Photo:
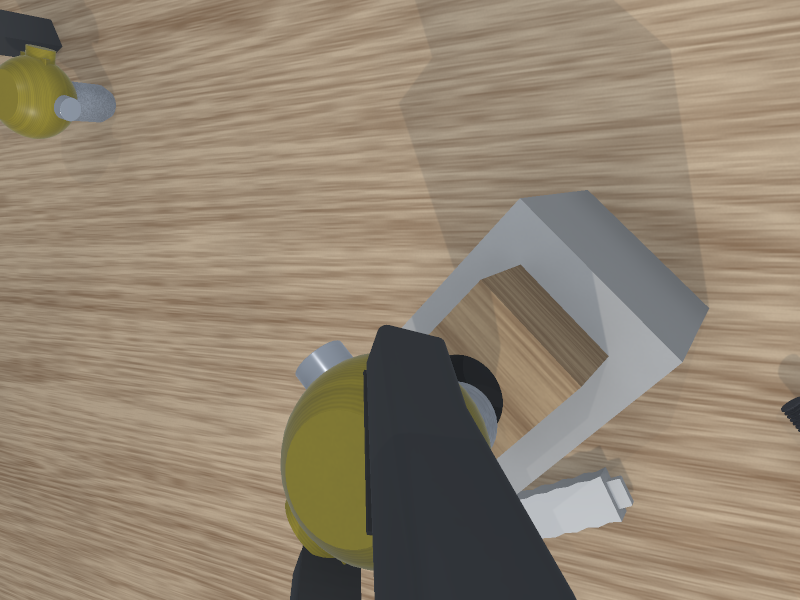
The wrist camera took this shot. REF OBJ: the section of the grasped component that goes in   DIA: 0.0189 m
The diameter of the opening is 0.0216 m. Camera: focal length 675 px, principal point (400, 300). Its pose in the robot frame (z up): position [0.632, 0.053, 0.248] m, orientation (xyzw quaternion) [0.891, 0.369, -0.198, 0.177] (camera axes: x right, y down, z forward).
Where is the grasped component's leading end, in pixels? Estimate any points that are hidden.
(465, 419)
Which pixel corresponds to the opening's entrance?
(461, 397)
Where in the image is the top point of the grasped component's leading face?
(467, 389)
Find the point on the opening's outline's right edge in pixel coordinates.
(502, 404)
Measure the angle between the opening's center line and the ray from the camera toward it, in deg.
30°
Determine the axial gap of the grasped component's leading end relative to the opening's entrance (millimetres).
7.6 mm
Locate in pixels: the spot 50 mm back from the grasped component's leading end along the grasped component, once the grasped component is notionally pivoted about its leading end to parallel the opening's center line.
(347, 513)
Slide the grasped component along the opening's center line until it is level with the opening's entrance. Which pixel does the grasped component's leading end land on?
(477, 409)
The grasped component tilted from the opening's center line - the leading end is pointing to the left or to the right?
Left
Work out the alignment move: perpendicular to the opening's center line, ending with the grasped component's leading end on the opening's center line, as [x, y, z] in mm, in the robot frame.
[-4.8, -1.3, 0.0]
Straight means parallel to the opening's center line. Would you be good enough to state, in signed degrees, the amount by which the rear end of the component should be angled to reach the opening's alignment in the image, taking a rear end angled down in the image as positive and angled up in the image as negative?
+9°
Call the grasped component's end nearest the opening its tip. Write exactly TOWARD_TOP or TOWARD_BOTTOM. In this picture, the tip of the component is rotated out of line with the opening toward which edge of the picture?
TOWARD_BOTTOM
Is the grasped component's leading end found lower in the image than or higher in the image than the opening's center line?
Lower
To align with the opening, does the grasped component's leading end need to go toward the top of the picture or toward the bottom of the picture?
Up
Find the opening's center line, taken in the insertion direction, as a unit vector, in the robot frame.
[0.00, 0.00, -1.00]
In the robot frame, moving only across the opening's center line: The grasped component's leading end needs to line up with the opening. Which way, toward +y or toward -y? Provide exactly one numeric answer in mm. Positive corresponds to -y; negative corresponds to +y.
1.3
